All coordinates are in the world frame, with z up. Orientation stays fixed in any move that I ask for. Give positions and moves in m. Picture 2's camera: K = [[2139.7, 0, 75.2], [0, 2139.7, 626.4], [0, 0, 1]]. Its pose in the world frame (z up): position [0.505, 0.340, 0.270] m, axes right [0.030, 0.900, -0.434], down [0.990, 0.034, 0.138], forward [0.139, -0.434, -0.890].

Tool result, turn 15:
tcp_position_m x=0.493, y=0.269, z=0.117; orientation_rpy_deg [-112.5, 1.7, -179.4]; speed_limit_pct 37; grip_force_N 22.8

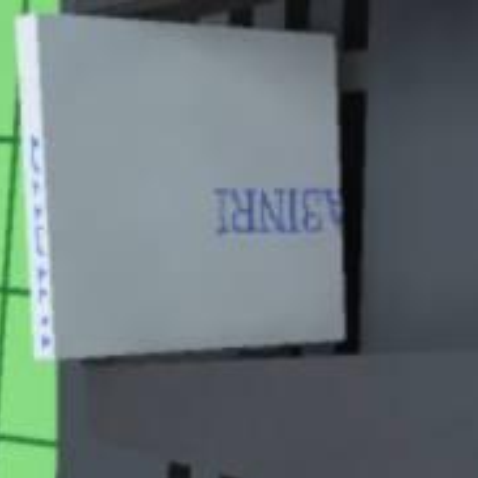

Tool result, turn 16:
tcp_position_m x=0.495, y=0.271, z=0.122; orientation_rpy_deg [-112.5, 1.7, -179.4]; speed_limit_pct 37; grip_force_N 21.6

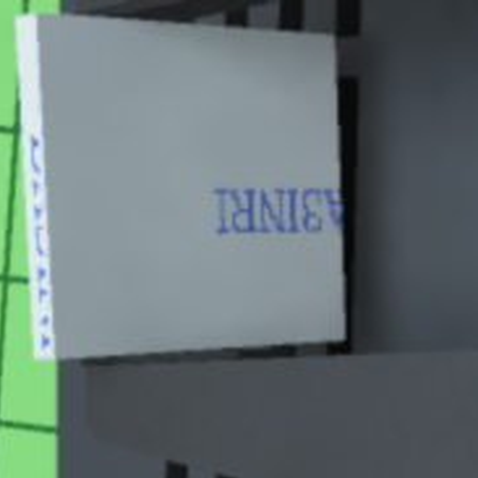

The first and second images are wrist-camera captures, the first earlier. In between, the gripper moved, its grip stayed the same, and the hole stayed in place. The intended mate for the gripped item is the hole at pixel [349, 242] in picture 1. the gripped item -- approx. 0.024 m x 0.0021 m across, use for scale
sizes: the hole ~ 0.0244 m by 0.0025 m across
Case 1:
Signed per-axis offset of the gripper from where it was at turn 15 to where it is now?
x=0.002, y=0.002, z=0.005
